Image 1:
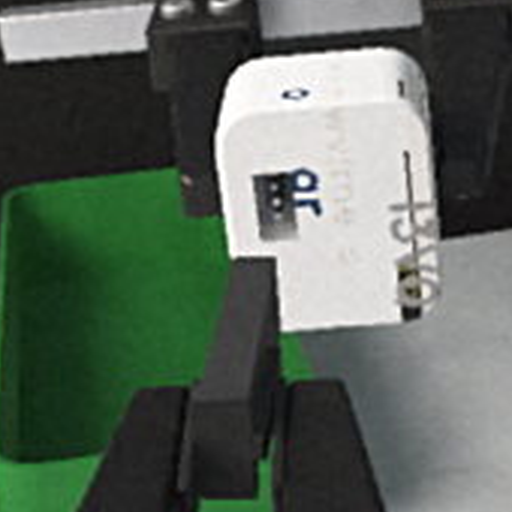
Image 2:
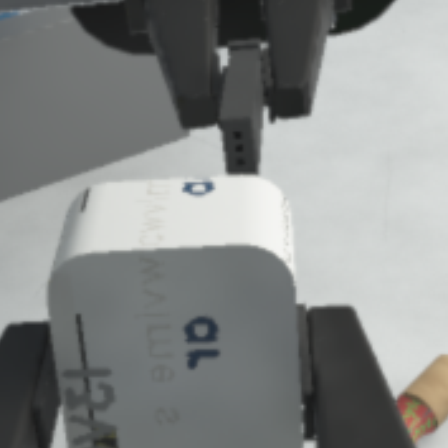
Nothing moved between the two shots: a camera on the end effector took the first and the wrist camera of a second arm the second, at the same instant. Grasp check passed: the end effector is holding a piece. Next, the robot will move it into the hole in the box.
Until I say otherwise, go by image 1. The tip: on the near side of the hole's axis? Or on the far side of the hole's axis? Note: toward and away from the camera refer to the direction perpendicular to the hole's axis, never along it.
Near side

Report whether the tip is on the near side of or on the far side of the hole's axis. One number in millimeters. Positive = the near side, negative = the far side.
+3.4

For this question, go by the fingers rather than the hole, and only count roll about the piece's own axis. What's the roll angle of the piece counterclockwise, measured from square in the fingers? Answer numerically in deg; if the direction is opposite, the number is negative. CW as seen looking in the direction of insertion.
0.0

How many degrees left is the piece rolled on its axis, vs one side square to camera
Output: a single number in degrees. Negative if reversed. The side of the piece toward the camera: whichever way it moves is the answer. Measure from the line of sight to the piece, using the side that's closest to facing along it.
+14.6

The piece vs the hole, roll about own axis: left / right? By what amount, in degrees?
2.7° right

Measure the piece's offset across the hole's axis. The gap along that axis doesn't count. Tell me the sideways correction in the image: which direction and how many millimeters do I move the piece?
Right, 0.8 mm

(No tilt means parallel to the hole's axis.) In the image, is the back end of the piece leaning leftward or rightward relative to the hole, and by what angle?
Leftward, 2.4°

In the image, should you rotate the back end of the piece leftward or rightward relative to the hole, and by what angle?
Rightward, 2.4°
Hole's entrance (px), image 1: [275, 207]
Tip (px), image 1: [258, 292]
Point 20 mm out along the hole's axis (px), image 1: [265, 289]
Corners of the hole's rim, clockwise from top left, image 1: [251, 174], [291, 171], [299, 239], [260, 242]
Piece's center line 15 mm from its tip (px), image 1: [241, 372]
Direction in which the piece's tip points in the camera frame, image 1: [0.08, -0.38, 0.92]
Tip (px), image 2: [239, 148]
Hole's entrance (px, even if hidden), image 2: [239, 274]
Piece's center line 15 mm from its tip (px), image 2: [244, 103]
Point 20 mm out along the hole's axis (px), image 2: [240, 194]
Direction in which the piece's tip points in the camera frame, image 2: [-0.02, 0.40, -0.92]
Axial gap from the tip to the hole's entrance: 26.7 mm
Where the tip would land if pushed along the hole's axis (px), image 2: [237, 248]
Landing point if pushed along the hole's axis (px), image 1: [272, 181]
